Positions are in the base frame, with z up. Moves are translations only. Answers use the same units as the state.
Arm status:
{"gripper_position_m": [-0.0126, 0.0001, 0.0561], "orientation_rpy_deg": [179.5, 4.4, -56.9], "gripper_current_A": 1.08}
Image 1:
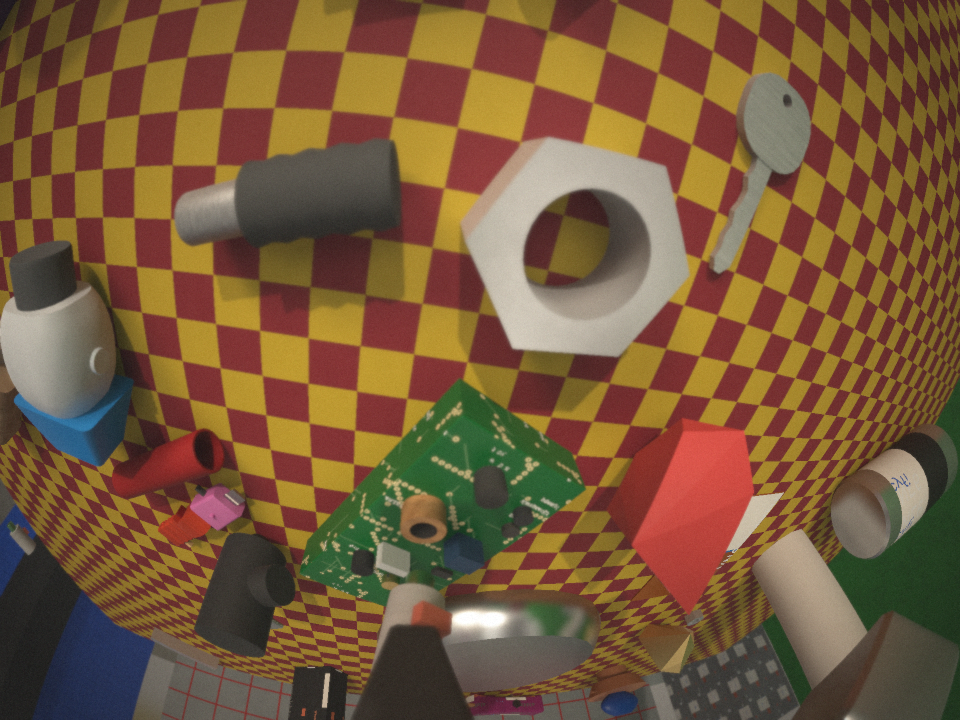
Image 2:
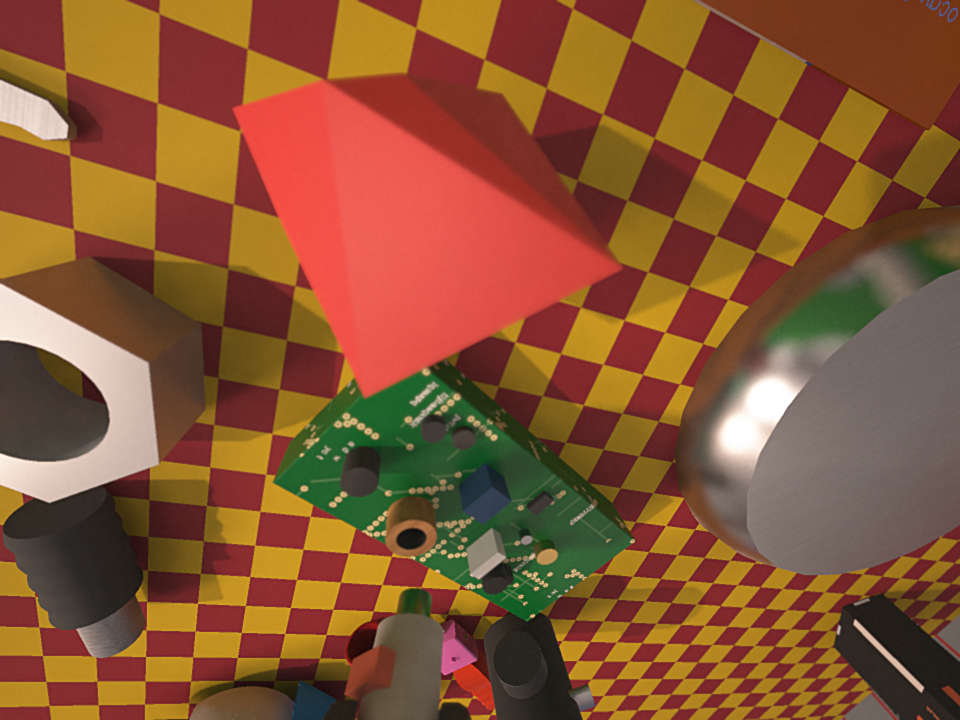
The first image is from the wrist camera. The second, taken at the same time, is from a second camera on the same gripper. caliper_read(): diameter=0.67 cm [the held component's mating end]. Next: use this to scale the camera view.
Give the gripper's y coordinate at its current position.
0.0001 m
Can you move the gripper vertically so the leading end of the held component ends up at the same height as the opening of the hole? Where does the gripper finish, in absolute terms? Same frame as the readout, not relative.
[-0.0126, 0.0001, 0.0423]
